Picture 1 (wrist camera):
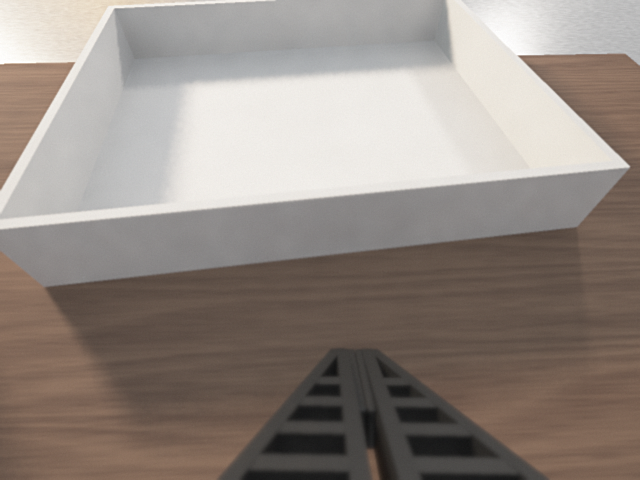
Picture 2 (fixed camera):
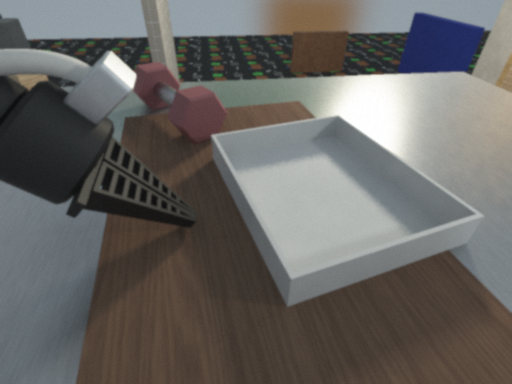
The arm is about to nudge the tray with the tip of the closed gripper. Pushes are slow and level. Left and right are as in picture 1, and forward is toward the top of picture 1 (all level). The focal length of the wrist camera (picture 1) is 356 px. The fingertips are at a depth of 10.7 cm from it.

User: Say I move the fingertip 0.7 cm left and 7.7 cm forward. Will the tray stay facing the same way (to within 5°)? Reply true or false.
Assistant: true
